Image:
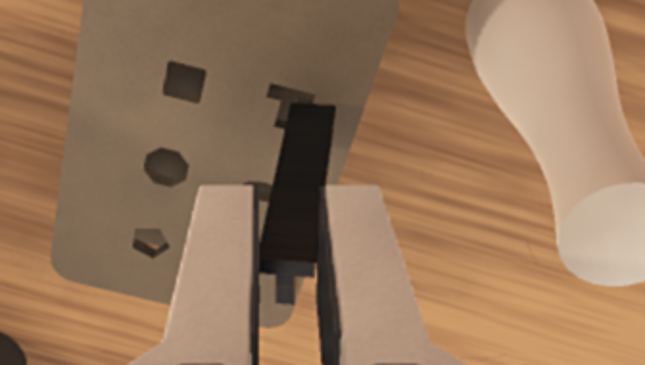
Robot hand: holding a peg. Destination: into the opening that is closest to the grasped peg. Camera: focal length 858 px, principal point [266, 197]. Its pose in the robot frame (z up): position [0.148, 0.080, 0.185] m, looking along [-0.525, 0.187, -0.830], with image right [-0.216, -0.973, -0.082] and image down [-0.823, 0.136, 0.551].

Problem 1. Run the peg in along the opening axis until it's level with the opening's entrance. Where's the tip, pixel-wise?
[312, 122]
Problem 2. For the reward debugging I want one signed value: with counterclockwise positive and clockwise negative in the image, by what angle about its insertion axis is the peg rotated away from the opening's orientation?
14°
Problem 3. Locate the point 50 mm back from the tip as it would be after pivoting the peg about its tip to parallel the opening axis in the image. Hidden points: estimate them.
[301, 272]
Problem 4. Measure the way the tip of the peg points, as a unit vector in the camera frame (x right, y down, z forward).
[0.13, -0.59, 0.80]
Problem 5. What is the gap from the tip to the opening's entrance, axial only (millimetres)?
0.5 mm
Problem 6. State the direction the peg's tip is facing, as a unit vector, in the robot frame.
[0.03, -0.06, -1.00]
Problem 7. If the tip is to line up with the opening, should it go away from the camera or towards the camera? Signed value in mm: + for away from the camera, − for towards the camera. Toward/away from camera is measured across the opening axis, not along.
-2.5
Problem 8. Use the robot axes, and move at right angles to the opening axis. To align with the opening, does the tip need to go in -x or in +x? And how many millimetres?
+x, 4.1 mm
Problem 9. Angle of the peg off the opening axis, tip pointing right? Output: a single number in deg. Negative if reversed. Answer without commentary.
3
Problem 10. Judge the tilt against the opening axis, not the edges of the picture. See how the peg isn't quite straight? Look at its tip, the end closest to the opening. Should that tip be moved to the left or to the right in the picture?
Left
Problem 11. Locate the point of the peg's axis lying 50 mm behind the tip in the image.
[285, 282]
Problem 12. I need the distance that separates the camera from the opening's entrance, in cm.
18.0 cm
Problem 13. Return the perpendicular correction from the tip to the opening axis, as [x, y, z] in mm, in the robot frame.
[4.1, 4.7, 0.0]
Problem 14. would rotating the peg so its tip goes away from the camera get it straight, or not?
yes
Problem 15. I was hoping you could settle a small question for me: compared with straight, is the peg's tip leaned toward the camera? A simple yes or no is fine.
Yes
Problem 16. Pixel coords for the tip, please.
[312, 123]
